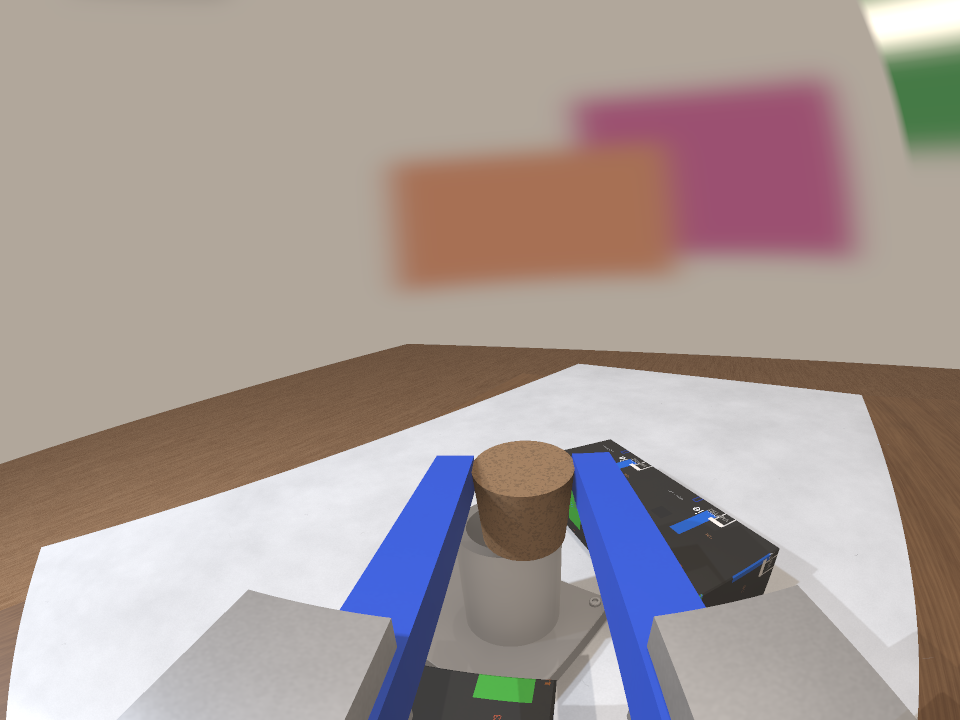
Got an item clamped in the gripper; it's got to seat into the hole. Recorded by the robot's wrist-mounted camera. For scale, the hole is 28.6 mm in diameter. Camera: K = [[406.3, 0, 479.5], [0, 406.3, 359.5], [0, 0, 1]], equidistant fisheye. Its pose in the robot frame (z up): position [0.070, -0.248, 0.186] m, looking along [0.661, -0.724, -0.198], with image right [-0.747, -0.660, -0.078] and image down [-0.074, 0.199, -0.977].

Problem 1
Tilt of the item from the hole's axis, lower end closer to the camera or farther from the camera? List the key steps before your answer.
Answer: Lower end at [524, 532]
20 mm back along its center line: [523, 482]
If it were straight, that would be at [522, 479]
The difference has a component of 3.5 px closer to the camera
At about 1.59 px/mm, that's 3.5 / 1.59 = 2.2 mm
Its rear end leans asin(2.2 / 20) = 6° that way, so its lower end points farther from the camera
Final answer: Farther

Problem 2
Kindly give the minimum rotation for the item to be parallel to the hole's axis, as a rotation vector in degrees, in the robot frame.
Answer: [5, 5, 0]

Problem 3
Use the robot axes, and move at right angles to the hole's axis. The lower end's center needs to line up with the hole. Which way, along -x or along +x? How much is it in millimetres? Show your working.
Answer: Move right ≈ -5.4 mm, along [-0.78, -0.62, 0.00]
Move farther from the camera ≈ 7.4 mm, along [0.62, -0.78, 0.00]
x: -5.4 × -0.78 + 7.4 × 0.62 = 8.8 mm
Final answer: +x, 8.8 mm

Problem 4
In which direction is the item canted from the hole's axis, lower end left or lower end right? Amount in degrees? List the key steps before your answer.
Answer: Lower end at [524, 532]
20 mm back along its center line: [523, 482]
If it were straight, that would be at [522, 479]
The difference has a component of 0.8 px right
At about 3.34 px/mm, that's 0.8 / 3.34 = 0.2 mm
Its rear end leans asin(0.2 / 20) = 1° that way, so its lower end points left
Final answer: Left, 1°

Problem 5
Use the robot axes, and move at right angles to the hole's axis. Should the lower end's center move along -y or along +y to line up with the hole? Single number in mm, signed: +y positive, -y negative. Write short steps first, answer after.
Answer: Move right ≈ -5.4 mm, along [-0.78, -0.62, 0.00]
Move farther from the camera ≈ 7.4 mm, along [0.62, -0.78, 0.00]
y: -5.4 × -0.62 + 7.4 × -0.78 = -2.4 mm
Final answer: -2.4

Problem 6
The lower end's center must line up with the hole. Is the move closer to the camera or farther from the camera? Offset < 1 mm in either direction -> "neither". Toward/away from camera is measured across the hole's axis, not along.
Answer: Farther

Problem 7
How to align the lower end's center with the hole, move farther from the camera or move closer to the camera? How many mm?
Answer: Farther, 7.4 mm

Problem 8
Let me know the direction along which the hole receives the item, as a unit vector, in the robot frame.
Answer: [0.00, 0.00, -1.00]

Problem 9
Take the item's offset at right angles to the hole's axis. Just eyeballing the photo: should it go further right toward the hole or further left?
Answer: It should go further left.

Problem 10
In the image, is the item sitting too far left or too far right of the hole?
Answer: Right

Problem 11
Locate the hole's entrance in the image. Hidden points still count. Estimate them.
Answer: [507, 524]

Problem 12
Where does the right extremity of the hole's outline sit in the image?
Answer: [549, 521]

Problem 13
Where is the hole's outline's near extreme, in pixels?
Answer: [508, 549]

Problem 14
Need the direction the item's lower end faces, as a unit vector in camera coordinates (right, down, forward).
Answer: [0.07, 0.95, 0.31]

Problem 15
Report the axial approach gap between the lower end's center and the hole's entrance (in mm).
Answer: 1.6 mm

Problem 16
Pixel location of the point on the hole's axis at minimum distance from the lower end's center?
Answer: [507, 520]

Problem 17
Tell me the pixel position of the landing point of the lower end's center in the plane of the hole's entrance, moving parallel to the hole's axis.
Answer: [524, 536]
